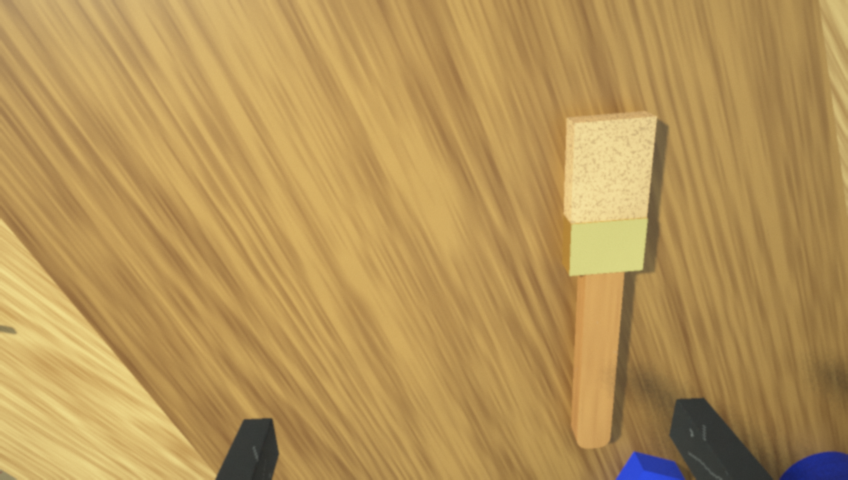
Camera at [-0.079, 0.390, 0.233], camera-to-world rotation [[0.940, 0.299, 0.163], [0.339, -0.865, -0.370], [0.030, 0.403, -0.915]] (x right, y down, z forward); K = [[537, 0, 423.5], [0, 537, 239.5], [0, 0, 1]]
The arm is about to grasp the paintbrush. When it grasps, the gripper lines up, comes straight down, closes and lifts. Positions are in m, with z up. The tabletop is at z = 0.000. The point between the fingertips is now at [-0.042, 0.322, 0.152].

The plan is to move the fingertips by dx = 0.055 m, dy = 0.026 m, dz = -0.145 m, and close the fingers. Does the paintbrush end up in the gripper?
Yes
